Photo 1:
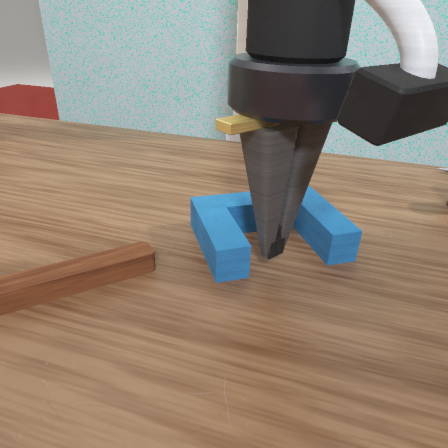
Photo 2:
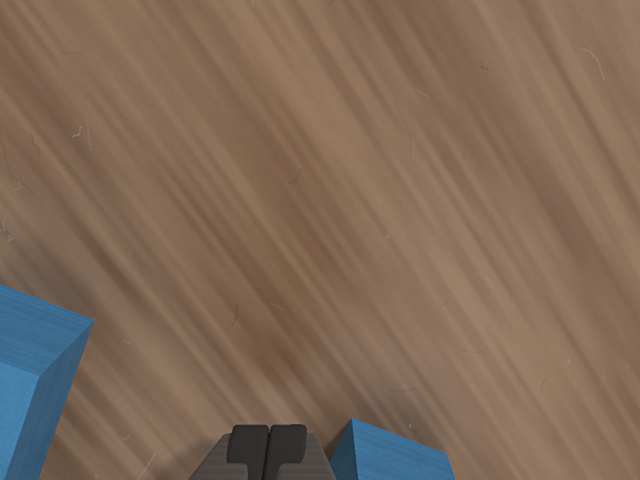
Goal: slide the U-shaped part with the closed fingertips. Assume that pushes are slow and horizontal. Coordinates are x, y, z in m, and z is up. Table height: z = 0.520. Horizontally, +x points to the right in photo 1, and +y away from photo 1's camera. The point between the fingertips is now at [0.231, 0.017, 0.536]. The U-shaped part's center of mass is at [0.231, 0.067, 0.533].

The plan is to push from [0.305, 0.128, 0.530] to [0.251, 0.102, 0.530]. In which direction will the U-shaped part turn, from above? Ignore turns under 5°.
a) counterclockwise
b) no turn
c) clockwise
a
